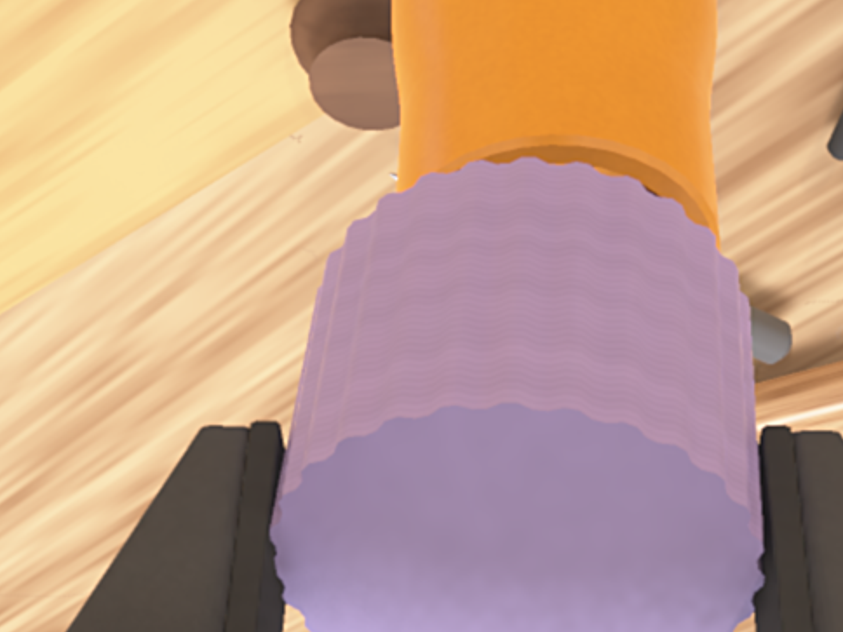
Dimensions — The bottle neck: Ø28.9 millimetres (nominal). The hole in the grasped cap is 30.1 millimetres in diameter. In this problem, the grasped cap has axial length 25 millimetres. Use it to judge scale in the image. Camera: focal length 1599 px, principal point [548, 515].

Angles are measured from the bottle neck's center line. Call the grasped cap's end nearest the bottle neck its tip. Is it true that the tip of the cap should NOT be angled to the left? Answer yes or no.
no
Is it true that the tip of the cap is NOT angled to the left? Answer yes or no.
yes
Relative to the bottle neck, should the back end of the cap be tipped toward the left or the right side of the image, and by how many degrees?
Toward the right side, 2.5 degrees
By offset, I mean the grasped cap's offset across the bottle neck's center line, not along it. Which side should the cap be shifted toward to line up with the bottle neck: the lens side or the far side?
the far side
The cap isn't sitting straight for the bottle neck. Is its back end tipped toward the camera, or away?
Toward
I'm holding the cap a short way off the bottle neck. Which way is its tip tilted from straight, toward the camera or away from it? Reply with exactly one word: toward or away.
away
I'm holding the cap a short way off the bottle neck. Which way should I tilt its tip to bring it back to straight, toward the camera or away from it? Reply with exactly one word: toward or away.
toward
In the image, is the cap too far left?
Yes
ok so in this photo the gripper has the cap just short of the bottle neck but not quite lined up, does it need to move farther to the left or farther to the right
farther to the right
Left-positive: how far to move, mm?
-2.0 mm
